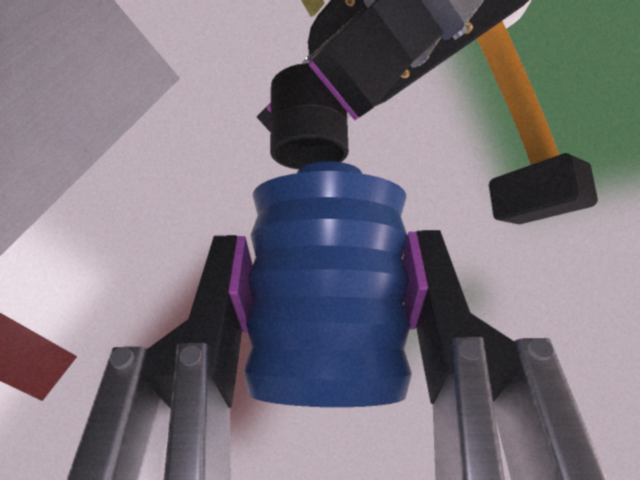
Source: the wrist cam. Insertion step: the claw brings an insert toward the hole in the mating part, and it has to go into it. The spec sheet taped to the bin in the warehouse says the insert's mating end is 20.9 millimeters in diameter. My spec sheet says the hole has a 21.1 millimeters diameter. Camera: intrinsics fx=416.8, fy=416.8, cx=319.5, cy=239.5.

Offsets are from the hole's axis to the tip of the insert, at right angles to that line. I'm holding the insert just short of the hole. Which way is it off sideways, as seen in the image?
Right.
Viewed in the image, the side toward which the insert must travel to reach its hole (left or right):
Left
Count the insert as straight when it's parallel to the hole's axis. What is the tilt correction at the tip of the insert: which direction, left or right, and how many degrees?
Left, 2°
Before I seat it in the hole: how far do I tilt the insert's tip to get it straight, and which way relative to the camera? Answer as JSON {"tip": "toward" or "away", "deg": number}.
{"tip": "away", "deg": 2}
